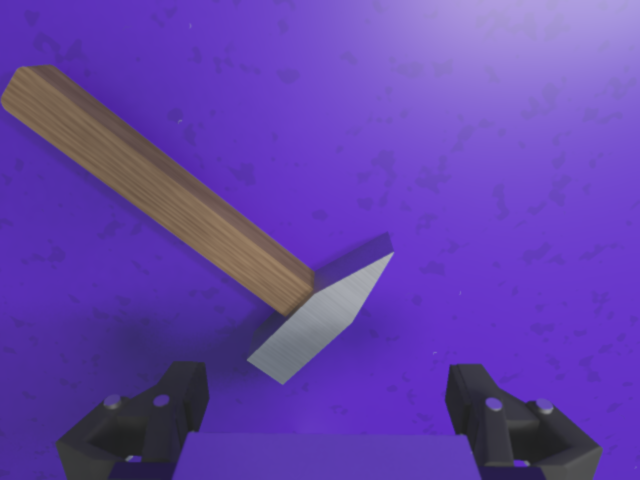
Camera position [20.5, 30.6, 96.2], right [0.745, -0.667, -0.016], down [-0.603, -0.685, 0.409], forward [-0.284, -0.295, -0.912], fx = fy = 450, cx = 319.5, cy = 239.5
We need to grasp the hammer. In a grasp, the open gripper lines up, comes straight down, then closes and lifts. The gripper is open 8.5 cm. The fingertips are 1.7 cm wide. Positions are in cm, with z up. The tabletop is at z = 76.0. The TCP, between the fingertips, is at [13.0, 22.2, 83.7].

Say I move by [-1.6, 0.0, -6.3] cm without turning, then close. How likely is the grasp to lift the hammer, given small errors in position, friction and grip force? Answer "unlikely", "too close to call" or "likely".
likely

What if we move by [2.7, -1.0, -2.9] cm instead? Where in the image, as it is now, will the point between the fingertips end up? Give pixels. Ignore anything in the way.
[394, 312]

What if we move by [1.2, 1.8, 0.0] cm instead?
[316, 330]

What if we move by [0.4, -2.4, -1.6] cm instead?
[374, 384]

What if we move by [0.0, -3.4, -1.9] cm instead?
[380, 397]

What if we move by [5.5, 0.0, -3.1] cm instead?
[433, 252]

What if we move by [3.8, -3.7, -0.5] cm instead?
[472, 378]

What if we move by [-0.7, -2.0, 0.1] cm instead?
[347, 424]
